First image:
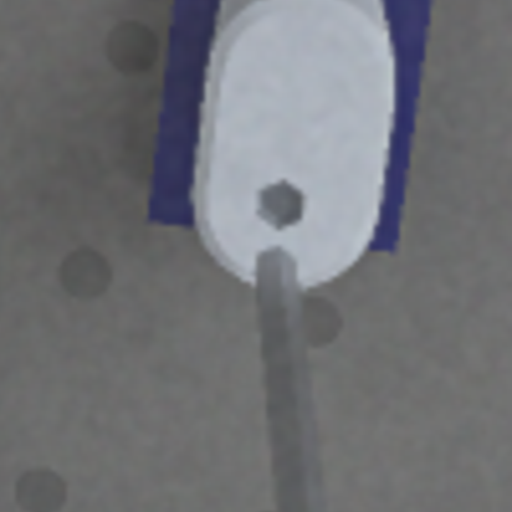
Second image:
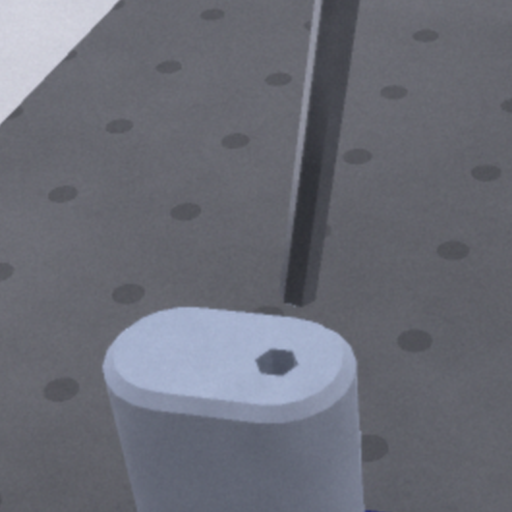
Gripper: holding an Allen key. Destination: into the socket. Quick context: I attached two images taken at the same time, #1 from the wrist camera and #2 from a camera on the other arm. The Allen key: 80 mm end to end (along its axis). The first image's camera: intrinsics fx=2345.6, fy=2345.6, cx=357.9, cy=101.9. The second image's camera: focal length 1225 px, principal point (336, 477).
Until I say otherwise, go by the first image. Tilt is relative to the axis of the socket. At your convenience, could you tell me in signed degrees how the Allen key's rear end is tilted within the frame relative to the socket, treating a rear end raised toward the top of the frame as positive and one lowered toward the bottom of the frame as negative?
-10°
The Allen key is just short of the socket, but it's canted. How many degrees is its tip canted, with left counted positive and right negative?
+3°
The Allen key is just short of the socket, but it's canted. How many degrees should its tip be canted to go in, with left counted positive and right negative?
-3°
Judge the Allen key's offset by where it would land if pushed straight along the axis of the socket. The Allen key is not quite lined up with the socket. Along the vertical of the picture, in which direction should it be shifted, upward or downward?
Upward
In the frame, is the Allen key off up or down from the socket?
down
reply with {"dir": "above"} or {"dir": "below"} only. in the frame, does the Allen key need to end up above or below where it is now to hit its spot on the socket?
{"dir": "above"}
